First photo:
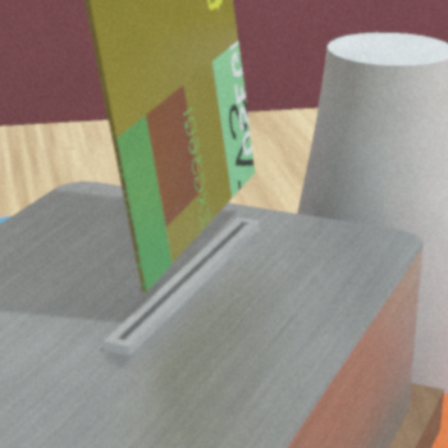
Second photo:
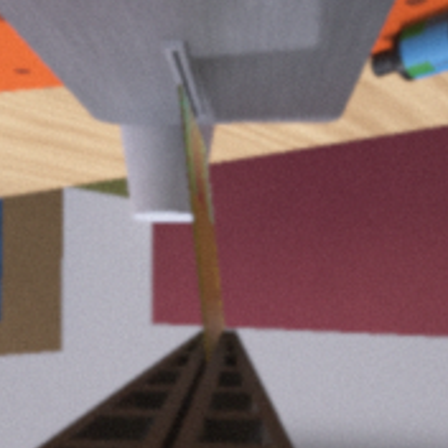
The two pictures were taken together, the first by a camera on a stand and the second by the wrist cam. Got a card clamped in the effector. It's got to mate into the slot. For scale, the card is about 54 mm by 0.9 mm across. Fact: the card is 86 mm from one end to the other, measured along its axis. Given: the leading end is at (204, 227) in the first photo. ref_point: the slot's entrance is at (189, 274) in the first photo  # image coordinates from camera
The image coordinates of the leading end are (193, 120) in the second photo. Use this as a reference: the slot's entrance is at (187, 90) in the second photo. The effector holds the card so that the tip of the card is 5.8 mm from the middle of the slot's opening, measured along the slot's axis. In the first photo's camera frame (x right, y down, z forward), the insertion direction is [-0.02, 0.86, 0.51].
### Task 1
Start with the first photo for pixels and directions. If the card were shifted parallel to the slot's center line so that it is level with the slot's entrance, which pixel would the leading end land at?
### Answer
(204, 255)
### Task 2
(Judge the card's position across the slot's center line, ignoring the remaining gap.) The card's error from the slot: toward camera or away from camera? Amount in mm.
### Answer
Away from camera, 8 mm.
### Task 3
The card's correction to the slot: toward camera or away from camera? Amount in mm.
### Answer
Toward camera, 8 mm.
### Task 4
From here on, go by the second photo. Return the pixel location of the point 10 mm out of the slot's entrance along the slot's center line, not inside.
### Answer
(187, 125)
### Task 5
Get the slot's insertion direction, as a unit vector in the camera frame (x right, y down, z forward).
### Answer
[0.01, -1.00, 0.00]
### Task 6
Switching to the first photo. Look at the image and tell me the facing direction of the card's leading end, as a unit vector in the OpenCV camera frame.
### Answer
[0.11, 0.85, 0.51]
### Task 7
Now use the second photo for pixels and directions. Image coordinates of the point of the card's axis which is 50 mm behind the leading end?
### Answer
(211, 286)
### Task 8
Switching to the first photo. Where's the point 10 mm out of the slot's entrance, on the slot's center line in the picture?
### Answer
(188, 224)
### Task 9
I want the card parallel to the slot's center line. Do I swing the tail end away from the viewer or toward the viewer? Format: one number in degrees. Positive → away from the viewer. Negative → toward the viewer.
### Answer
0.0
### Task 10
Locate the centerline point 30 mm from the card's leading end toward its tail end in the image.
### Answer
(179, 69)
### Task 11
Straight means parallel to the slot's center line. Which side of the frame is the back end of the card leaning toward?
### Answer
Left
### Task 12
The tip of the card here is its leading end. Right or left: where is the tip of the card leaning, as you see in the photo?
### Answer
right
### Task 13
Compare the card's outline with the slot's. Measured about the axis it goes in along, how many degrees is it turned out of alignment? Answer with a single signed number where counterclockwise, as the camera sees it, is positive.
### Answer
+1.6 degrees
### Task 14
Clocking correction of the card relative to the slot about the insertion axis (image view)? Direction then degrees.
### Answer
CW 1.6 deg
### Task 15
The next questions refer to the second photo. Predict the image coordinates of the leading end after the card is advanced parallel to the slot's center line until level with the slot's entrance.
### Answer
(193, 100)
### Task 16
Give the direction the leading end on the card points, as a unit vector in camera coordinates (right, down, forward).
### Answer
[-0.11, -0.99, 0.06]
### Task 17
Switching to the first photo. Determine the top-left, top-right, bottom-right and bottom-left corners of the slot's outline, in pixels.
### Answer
(119, 336), (240, 223), (246, 224), (127, 337)
